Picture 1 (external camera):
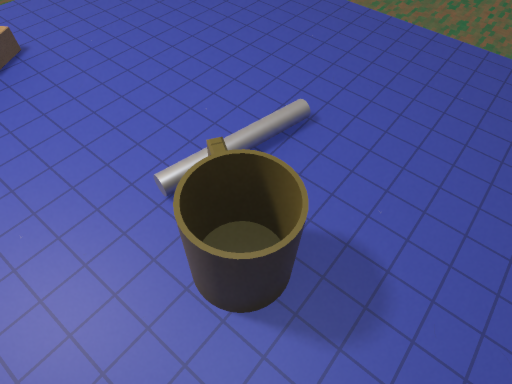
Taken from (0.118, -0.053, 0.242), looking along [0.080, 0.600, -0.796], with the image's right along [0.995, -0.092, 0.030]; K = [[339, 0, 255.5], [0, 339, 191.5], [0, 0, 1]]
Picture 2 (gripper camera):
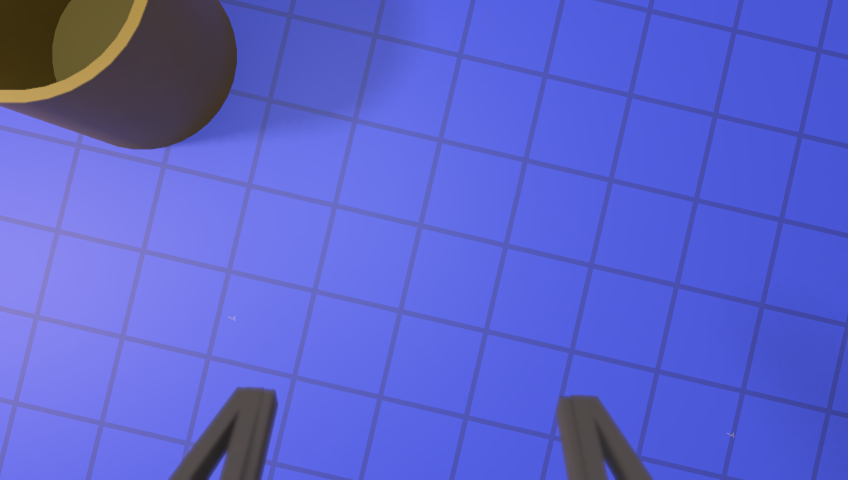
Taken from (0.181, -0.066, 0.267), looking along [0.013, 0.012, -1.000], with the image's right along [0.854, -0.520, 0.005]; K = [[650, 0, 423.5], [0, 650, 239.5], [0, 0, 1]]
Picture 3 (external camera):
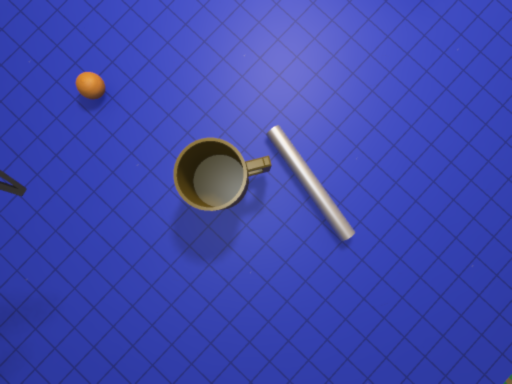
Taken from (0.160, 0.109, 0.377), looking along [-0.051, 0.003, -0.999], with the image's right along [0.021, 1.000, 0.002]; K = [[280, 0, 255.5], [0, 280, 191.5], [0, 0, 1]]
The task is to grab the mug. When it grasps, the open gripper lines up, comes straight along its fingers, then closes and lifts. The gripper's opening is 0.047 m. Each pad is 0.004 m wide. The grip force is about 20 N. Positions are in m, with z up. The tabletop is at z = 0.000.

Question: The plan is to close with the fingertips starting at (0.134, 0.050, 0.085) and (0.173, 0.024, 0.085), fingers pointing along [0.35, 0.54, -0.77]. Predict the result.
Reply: It slips out as the fingers close.
